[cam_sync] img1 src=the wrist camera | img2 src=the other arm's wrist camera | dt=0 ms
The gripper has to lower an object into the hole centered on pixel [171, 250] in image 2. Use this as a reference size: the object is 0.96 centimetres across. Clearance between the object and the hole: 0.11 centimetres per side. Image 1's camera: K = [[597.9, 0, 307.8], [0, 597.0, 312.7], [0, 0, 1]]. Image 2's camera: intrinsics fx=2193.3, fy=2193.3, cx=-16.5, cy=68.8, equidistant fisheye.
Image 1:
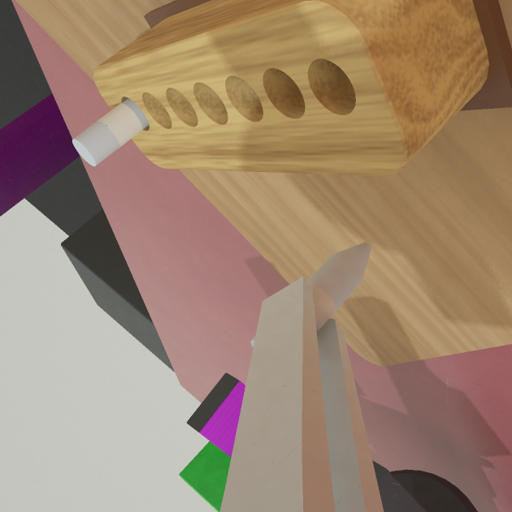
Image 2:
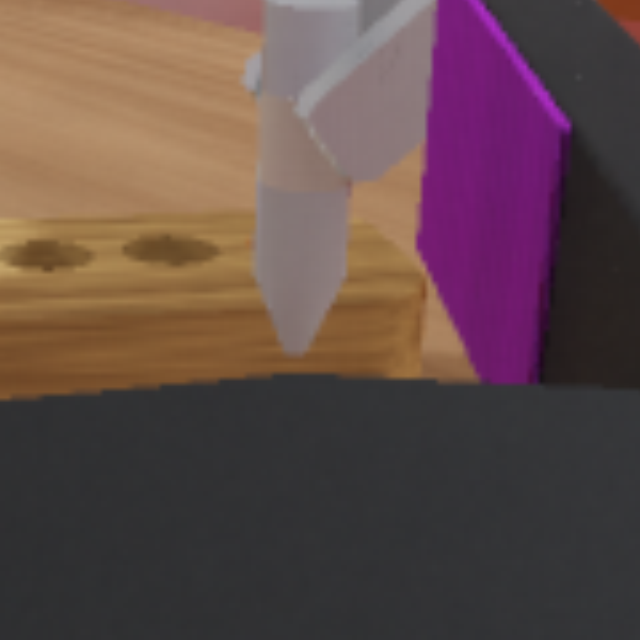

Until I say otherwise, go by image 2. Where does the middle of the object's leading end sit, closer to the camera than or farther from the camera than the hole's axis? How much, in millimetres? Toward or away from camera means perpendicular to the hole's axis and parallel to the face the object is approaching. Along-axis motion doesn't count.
Closer, 37.6 mm

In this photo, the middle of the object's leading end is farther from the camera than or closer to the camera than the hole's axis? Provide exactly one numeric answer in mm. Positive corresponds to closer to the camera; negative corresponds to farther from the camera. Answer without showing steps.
37.6

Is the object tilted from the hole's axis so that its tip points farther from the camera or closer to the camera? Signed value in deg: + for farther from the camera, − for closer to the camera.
1
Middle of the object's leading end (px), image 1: (367, 245)
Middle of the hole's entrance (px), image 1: (283, 94)
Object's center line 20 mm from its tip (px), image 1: (315, 302)
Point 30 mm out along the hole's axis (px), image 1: (182, 179)
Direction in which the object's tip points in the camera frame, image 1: [0.63, -0.69, 0.35]
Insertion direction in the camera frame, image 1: [0.64, -0.68, 0.35]
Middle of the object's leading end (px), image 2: (295, 350)
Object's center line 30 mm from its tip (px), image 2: (309, 68)
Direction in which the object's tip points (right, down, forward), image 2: [-0.01, 0.97, 0.23]
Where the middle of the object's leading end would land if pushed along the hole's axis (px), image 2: (294, 363)
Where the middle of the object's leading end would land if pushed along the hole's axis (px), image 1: (371, 242)

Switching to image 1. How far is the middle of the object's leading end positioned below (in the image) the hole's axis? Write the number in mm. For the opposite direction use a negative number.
37.4

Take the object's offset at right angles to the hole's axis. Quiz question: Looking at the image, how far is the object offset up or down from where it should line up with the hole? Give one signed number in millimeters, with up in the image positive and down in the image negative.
-37.4 mm
